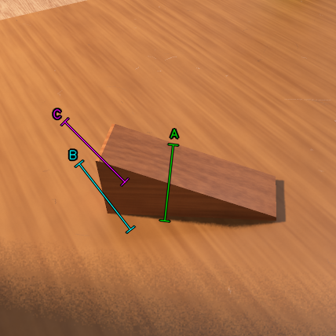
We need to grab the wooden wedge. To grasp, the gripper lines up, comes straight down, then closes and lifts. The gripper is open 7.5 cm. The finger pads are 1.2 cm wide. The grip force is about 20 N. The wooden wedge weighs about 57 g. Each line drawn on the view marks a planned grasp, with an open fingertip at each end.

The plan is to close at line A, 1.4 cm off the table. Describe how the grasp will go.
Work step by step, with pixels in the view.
Open fingertips: [164, 220] and [173, 144]
Way in: clear.
The fingers overlap it by 1.8 cm from their tips.
Width at the pads: 4.0 cm
Once gripped, the pads press on it about 5° from head-on.
Weight: about 57 g
Center of mass: [168, 178], 0.0 cm horizontally from the middle of where it's gripped
The pads can hold that.
Answer: It's held firmly, and lifts cleanly.
